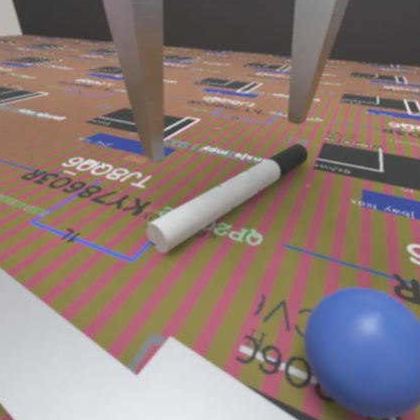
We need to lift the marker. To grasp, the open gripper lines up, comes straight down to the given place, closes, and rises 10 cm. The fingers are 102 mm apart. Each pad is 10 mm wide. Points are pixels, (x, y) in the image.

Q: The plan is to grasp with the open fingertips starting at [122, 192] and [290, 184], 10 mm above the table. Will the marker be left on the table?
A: Yes.
